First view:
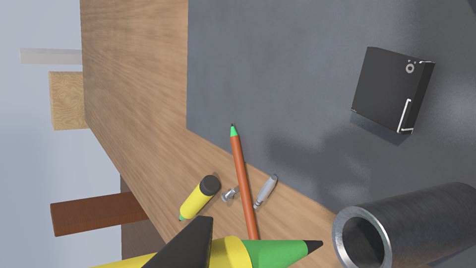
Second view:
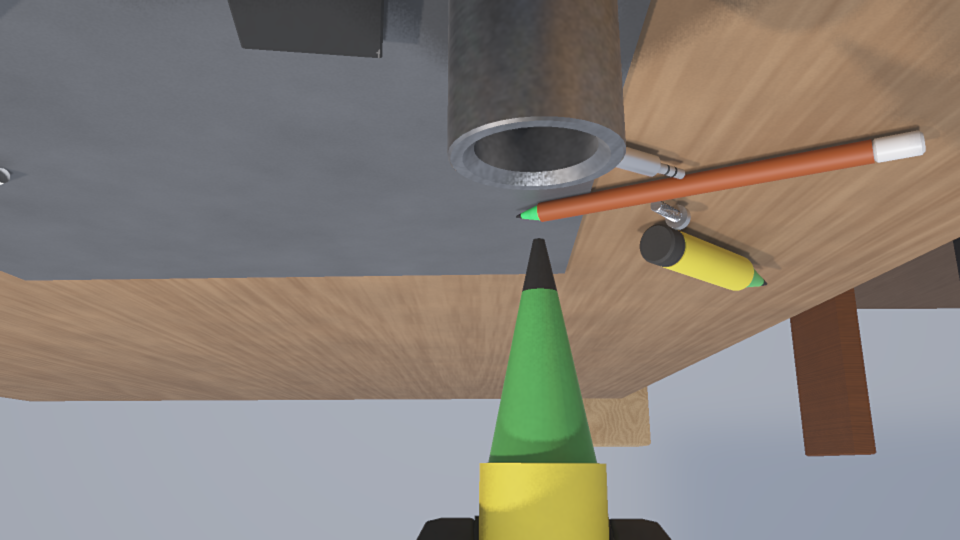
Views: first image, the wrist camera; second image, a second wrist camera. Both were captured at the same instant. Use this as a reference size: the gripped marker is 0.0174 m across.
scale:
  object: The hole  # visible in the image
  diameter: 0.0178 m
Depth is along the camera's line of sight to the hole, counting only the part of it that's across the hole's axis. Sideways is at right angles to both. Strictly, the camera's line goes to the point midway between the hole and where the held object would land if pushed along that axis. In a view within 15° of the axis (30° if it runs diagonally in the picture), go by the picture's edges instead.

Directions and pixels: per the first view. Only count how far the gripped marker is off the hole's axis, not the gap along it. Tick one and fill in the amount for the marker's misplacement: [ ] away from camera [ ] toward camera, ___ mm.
Away from camera, 5.5 mm

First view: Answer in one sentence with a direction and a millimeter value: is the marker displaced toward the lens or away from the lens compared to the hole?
It is displaced 5.5 mm away from the lens.

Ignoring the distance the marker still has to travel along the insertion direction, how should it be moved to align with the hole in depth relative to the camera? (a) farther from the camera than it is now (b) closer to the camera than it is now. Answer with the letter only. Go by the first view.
b

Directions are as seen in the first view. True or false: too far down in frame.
False

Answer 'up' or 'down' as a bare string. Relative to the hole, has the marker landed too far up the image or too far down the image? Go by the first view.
up
